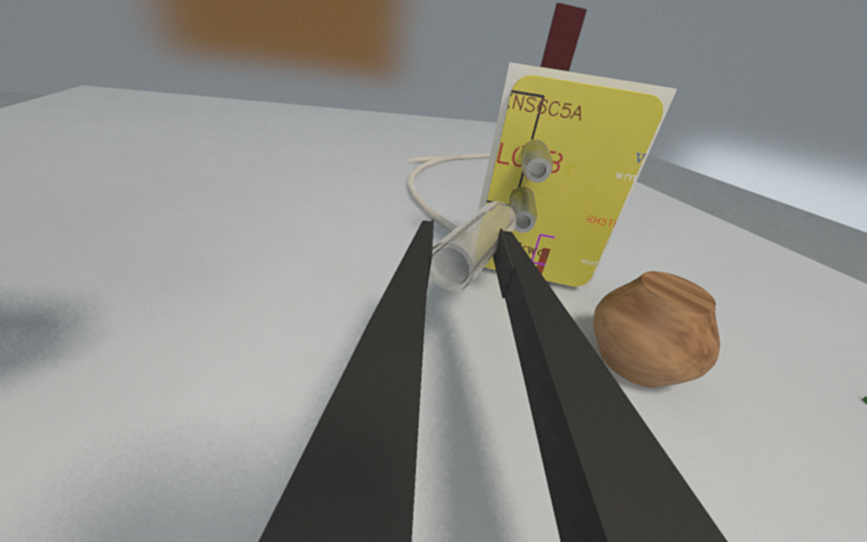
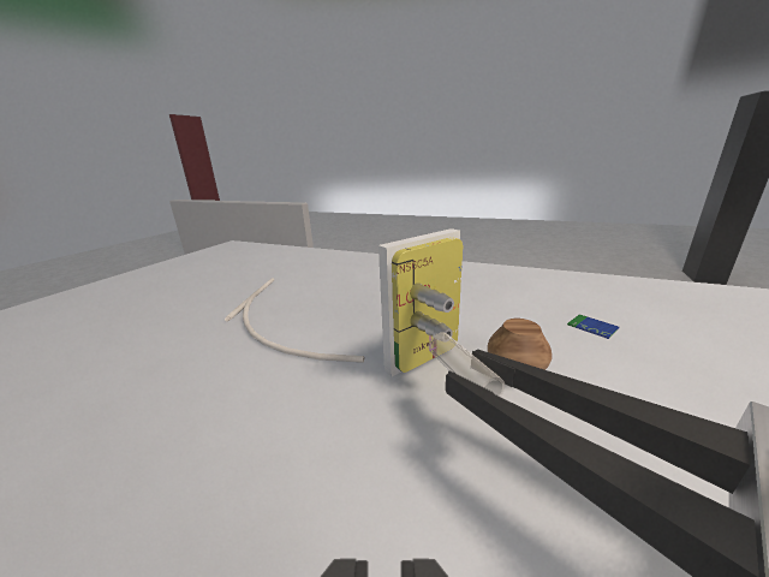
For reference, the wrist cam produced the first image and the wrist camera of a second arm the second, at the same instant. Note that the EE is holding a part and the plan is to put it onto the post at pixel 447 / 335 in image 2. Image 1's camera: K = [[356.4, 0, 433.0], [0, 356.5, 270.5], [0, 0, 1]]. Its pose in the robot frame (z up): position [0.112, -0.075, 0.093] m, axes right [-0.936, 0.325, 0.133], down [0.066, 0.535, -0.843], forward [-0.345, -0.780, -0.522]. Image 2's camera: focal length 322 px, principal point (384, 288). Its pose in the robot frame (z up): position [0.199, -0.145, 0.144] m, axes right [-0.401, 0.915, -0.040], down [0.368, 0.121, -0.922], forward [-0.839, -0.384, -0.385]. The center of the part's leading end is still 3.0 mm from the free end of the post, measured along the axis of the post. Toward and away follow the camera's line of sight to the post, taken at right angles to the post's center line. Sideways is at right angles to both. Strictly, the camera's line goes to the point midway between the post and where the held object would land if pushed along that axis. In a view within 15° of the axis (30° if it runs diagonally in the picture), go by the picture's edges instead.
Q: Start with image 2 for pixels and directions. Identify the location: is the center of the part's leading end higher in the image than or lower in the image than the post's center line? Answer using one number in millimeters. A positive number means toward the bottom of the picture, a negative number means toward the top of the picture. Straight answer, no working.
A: 6.5
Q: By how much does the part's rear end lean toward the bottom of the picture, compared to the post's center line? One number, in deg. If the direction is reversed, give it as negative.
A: 8
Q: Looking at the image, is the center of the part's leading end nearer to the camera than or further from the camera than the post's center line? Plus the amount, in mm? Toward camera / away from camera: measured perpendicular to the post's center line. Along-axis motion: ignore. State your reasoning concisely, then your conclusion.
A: Image 2: leading end at (439, 343), post at (447, 335)
Image 1: leading end at (497, 220), post at (523, 222)
Let g be the gap along the axis, d the offset away from image 2's camera, and s the offset downward in image 2
s ≈ 6.5 mm
In image 2 it looks -2.0 mm out along the axis: 0.81 g + 0.58 d - 0.01 s = -2.0
In image 1 it looks -9.5 mm across the axis (right is positive): 0.53 d - 0.85 s = -9.5
Solving: g = 3.0 mm, d = -7.5 mm
Answer: nearer, 7.5 mm
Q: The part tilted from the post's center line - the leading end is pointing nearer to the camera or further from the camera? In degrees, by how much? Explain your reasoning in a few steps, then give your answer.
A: Leading end at (439, 343)
30 mm back along its center line: (470, 371)
If it were straight, that would be at (481, 368)
The difference has a component of 6.7 px nearer to the camera
At about 1.02 px/mm, that's 6.7 / 1.02 = 6.6 mm
Its rear end leans asin(6.6 / 30) = 13° that way, so its leading end points further from the camera
Answer: further, 13°
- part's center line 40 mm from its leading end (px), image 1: (458, 258)
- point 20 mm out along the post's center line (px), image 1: (524, 244)
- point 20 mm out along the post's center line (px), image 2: (474, 350)
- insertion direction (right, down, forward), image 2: [-0.59, -0.29, 0.75]
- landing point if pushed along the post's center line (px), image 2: (435, 341)
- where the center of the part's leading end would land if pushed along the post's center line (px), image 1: (497, 217)
